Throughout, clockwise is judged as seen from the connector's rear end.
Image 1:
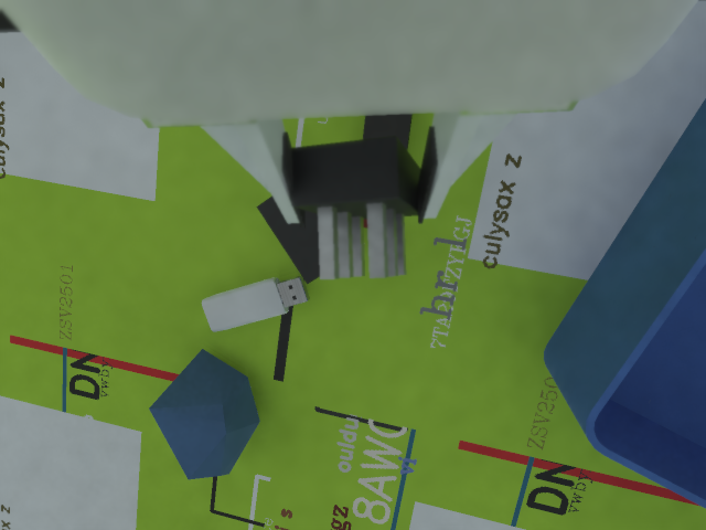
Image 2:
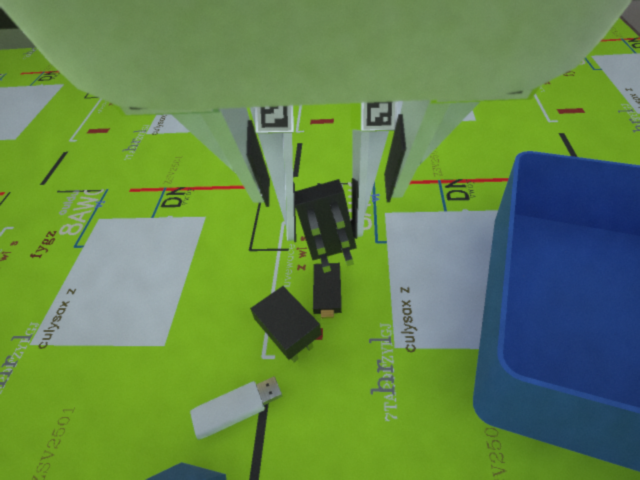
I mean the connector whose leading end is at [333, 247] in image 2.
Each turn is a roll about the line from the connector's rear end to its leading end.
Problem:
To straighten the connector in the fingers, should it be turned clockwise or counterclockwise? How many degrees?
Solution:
15° counterclockwise
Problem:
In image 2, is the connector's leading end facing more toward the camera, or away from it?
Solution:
Toward
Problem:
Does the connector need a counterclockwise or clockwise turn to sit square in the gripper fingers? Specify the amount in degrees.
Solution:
15° counterclockwise
